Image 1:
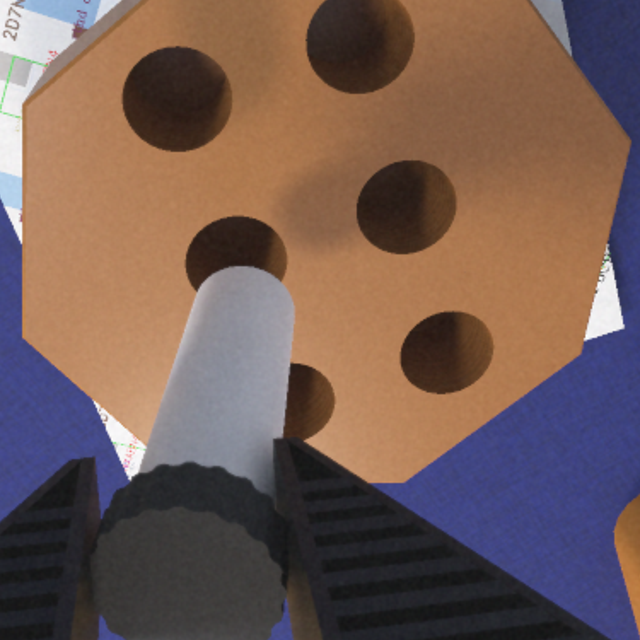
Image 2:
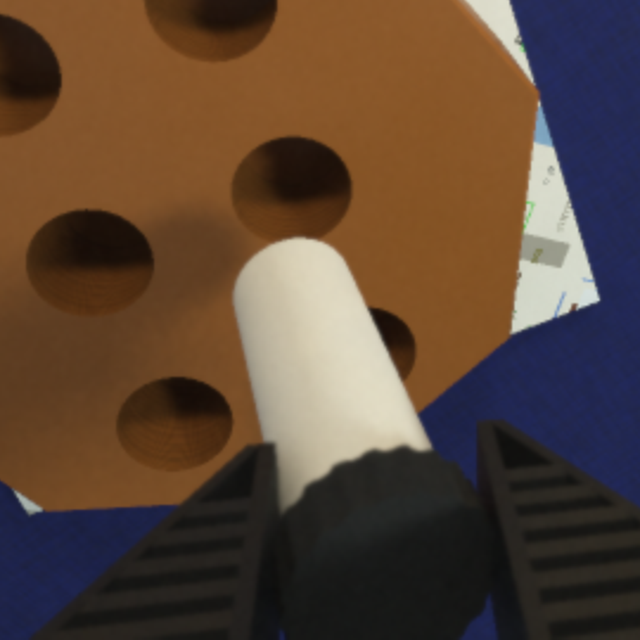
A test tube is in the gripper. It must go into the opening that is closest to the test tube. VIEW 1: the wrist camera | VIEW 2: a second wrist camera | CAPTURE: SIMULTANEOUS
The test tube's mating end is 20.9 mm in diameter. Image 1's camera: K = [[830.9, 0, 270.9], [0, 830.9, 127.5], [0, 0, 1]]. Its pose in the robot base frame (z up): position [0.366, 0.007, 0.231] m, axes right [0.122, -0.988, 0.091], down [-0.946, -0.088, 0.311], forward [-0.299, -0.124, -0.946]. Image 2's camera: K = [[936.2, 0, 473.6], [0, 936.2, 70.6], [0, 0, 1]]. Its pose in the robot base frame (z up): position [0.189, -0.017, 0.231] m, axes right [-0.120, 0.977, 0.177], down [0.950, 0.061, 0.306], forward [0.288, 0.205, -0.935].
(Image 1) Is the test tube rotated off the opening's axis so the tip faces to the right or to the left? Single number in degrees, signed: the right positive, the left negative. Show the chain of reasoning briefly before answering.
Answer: Tip at (244, 309)
50 mm back along its center line: (207, 482)
If it were straight, that would be at (264, 481)
The difference has a component of 57.2 px to the left
At about 6.7 px/mm, that's 57.2 / 6.7 = 8.5 mm
Its rear end leans asin(8.5 / 50) = 10° that way, so its tip points to the right
Final answer: 10

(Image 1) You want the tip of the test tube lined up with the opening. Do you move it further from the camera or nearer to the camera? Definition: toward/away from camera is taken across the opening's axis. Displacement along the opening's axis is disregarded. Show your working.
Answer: Image 1: tip at (244, 309), opening at (236, 262)
Image 2: tip at (292, 288), opening at (292, 191)
Let g be the gap along the axis, d the offset away from image 1's camera, and s the offset to the right in image 1
s ≈ 0.6 mm
In image 1 it looks 9.6 mm out along the axis: 0.46 g + 0.89 d = 9.6
In image 2 it looks 17.3 mm out along the axis: 0.42 g - 0.89 d + 0.14 s = 17.3
Solving: g = 30.5 mm, d = -5.0 mm
Final answer: further
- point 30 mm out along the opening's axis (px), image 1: (244, 329)
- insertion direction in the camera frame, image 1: [-0.09, -0.31, 0.95]
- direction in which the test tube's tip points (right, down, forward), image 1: [0.08, -0.31, 0.95]
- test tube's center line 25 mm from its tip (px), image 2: (319, 368)
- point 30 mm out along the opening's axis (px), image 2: (291, 263)
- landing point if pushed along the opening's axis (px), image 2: (292, 213)
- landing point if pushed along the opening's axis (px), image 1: (236, 244)

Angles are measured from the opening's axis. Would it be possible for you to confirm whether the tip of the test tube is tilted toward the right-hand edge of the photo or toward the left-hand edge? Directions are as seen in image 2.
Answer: It is tilted toward the left-hand edge.

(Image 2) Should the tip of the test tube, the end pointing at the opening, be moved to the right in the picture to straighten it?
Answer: Yes
